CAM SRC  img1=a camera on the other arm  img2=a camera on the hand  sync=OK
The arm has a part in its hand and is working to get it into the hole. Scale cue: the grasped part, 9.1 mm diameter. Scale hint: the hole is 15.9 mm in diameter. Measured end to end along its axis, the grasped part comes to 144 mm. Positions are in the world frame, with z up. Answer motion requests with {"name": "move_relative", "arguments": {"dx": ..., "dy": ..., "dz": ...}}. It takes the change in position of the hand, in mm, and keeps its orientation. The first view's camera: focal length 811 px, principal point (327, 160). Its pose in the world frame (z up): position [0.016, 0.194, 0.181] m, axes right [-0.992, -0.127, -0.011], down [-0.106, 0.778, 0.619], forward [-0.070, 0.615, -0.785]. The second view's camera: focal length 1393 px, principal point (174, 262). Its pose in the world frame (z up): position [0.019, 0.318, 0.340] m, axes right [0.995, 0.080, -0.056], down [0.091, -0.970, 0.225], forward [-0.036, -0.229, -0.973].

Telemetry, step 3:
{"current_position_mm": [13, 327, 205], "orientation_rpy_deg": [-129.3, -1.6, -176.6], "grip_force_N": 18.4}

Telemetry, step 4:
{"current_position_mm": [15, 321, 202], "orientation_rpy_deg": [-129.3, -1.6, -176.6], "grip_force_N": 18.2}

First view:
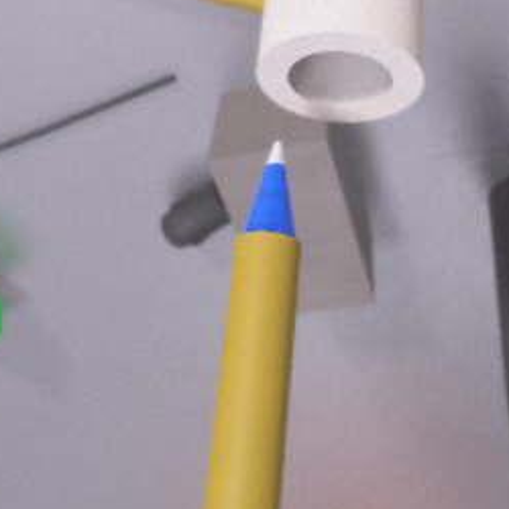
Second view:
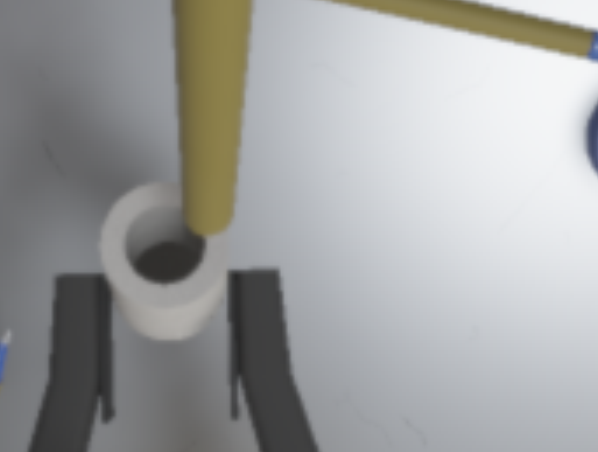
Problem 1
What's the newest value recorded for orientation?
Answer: [-129.3, -1.6, -176.6]
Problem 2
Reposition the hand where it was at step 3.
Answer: {"name": "move_relative", "arguments": {"dx": -2, "dy": 6, "dz": 3}}
